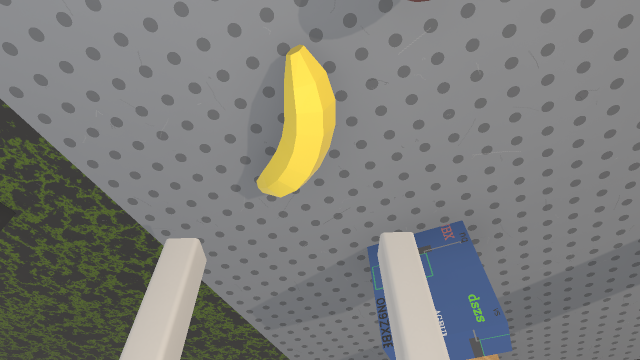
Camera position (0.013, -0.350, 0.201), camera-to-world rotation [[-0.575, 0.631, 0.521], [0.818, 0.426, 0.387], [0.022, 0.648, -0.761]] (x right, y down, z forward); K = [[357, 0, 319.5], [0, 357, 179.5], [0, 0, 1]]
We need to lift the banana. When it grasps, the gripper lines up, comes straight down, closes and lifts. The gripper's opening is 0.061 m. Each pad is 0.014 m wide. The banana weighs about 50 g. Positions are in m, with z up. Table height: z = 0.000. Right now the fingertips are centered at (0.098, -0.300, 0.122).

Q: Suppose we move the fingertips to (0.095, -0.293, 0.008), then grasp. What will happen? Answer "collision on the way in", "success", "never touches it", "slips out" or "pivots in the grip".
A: success
